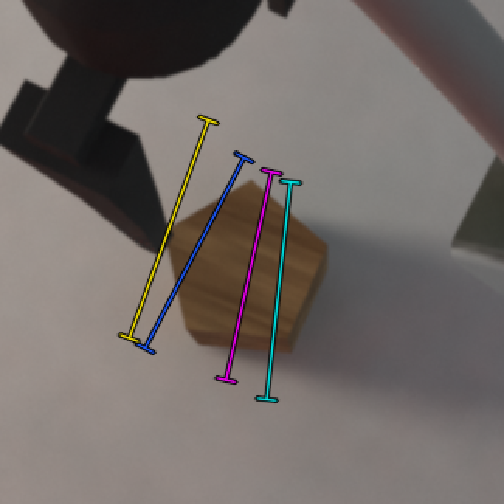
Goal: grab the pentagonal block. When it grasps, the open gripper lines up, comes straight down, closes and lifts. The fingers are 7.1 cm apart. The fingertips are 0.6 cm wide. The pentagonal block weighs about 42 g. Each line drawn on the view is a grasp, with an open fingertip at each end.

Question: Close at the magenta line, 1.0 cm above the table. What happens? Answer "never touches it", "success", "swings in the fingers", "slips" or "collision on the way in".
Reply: success
